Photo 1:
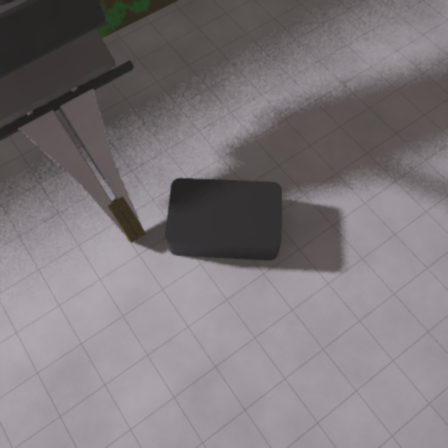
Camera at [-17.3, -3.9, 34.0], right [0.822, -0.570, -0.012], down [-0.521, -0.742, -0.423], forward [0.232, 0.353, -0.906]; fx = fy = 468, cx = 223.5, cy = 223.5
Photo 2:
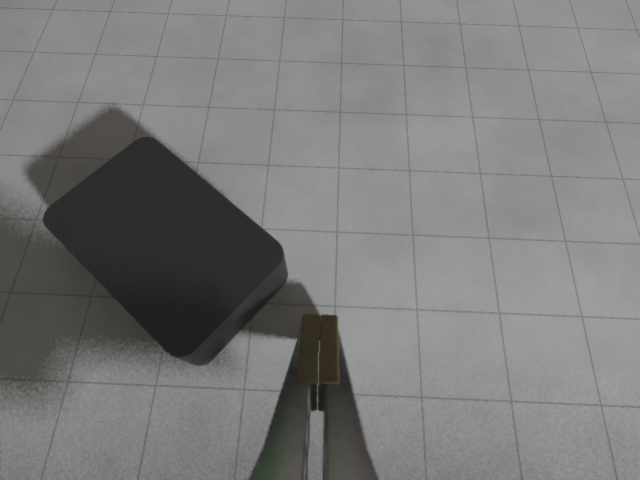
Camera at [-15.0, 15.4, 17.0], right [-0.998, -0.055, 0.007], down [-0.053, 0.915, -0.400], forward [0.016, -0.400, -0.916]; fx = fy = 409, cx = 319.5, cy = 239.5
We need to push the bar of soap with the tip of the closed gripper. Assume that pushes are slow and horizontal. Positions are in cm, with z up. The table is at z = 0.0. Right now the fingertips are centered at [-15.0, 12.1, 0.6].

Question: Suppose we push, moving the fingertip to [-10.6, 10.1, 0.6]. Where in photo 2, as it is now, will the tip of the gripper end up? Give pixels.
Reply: [219, 275]

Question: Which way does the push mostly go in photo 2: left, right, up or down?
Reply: left

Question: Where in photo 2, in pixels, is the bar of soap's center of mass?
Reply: [171, 246]

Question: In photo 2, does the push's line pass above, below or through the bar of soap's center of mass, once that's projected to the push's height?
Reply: Through it

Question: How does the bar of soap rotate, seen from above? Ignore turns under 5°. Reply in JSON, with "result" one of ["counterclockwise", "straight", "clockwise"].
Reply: {"result": "straight"}
